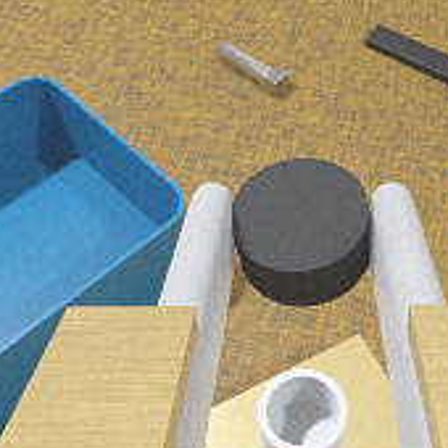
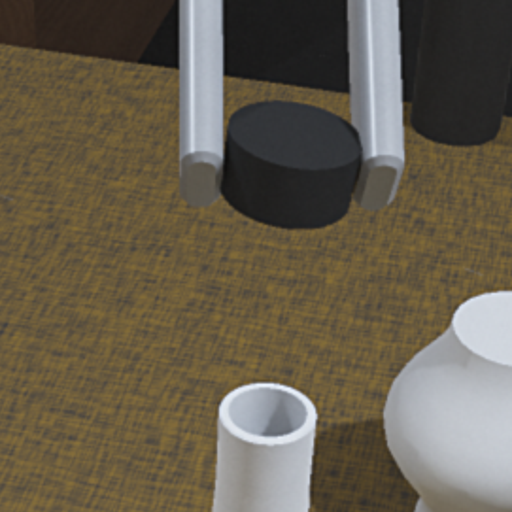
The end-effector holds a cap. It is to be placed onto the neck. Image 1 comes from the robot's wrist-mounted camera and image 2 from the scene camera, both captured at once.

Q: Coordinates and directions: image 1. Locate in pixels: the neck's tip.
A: (302, 410)
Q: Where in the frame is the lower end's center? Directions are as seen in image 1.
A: (305, 249)
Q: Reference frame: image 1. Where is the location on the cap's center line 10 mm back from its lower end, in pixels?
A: (301, 225)
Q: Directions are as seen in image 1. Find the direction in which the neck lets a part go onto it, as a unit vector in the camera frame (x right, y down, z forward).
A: [-0.02, 0.60, 0.80]
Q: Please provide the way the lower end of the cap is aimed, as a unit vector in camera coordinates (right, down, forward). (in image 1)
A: [0.08, 0.60, 0.79]
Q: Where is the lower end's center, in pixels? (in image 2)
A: (284, 194)
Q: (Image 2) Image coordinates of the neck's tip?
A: (267, 411)
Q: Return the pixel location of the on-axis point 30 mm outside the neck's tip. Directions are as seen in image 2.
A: (274, 318)
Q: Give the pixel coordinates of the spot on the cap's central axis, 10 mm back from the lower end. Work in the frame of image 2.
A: (292, 154)
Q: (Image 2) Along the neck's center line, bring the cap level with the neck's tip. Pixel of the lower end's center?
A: (266, 434)
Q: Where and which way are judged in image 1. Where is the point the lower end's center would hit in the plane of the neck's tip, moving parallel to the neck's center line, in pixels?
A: (305, 379)
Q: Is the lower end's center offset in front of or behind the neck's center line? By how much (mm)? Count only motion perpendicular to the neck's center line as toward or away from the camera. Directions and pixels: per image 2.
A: In front, 9.5 mm
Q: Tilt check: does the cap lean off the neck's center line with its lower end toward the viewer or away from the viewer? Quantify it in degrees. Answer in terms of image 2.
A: Toward, 0.5 deg
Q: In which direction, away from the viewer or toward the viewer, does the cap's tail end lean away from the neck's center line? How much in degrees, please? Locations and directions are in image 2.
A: Away, 0.5 deg
